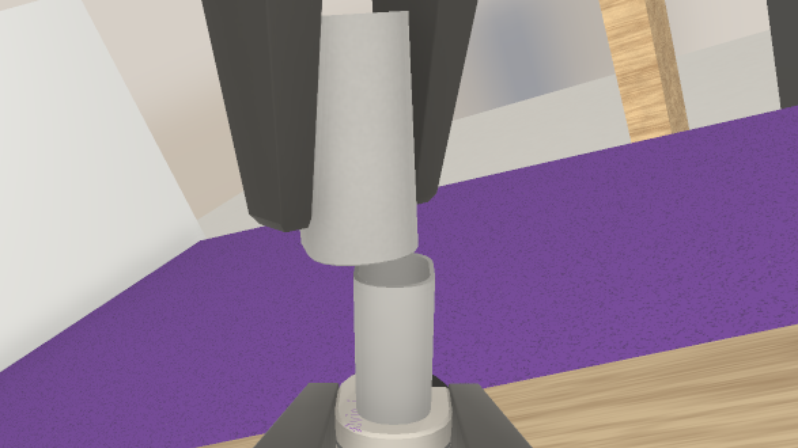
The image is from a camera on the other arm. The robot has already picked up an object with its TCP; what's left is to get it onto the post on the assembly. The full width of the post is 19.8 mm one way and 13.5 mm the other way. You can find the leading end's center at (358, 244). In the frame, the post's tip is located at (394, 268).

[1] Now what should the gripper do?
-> Swing the object's back end 3° to the right, pivoting on its leading end. Roll it 15° clockwise, as seen from its back end. Move the object 6.1 mm to the right and 2.9 mm nearer to the camera. Then slide it straight on.

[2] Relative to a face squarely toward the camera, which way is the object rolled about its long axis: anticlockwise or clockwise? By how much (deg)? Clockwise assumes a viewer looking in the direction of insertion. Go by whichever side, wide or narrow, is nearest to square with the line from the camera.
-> anticlockwise, 11°

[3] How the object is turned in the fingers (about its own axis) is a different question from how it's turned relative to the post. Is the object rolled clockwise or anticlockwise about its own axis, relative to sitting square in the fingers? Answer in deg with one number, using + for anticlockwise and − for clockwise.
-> -31

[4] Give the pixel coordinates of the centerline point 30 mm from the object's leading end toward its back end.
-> (342, 51)

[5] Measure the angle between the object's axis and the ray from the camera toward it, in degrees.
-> 74°

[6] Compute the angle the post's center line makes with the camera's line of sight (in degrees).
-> 72°

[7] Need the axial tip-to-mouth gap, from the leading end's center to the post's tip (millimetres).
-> 3.3 mm

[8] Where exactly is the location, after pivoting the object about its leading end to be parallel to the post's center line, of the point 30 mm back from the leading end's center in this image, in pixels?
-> (354, 51)

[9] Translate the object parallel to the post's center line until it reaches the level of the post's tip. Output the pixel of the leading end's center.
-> (358, 263)
